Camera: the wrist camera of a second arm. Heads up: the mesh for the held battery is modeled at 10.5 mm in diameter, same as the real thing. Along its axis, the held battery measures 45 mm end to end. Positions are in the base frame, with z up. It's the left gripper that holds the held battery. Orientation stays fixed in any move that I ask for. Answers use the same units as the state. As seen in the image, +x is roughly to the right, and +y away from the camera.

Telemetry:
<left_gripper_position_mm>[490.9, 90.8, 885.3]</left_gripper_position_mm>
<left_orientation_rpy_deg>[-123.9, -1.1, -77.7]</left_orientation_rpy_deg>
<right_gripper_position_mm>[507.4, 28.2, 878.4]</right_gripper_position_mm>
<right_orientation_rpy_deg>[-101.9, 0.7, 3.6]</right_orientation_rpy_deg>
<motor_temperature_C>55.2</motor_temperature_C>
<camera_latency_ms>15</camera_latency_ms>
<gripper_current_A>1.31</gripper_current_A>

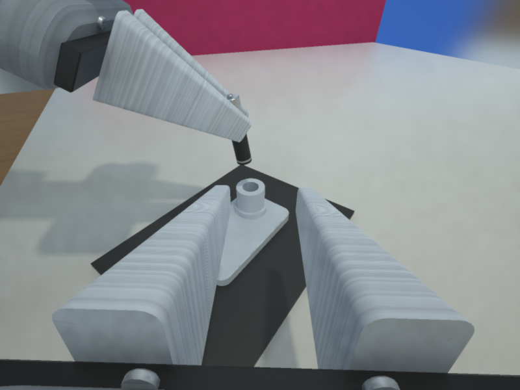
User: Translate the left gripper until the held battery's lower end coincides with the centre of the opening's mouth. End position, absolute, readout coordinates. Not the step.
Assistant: [495.0, 88.7, 865.2]

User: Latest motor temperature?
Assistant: 55.2 C
